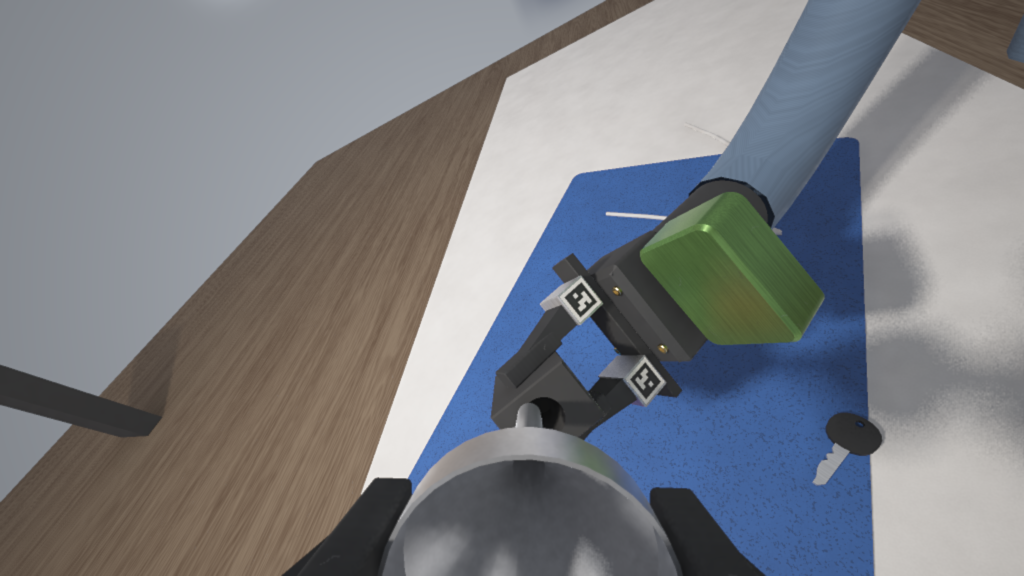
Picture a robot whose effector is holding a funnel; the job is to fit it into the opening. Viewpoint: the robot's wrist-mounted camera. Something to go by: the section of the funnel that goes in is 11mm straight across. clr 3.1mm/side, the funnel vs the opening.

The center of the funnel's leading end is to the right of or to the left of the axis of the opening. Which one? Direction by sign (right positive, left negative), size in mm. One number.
-5.2
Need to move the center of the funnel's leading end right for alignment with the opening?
Yes
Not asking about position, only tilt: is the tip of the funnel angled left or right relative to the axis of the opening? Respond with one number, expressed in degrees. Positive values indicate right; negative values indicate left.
+4
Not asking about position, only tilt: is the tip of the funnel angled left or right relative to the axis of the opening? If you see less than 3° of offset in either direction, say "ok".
Right
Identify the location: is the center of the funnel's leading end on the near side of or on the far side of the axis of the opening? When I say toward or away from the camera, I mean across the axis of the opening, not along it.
Near side
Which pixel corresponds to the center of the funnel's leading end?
(529, 414)
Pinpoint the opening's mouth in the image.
(543, 418)
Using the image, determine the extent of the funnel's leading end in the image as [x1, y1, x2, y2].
[517, 403, 540, 425]
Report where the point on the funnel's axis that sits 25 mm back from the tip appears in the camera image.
(529, 445)
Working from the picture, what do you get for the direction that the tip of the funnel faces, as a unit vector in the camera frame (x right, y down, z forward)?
[0.05, -0.02, 1.00]
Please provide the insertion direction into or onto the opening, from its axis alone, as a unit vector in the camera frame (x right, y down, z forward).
[-0.02, -0.01, 1.00]
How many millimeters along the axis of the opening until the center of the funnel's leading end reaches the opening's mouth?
1.9 mm
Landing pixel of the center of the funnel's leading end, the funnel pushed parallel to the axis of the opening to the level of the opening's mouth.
(528, 412)
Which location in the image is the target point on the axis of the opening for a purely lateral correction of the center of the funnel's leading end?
(544, 420)
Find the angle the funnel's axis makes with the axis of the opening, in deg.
4°
